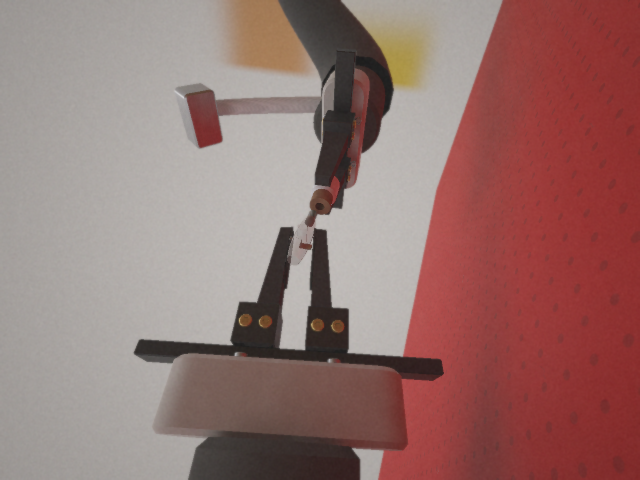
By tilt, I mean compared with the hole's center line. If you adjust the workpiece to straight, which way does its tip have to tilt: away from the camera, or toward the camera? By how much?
Toward the camera, 7 degrees

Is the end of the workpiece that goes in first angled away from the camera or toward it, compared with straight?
away

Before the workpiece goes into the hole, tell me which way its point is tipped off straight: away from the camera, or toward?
Away

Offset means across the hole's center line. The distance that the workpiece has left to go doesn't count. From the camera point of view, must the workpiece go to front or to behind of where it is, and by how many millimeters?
To front, 5.6 mm

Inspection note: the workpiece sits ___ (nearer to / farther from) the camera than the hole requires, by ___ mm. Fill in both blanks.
Farther from, 5.6 mm

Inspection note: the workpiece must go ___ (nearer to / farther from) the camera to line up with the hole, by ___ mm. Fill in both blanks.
Nearer to, 5.6 mm

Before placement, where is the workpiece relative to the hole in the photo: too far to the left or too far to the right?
It's too far to the left.
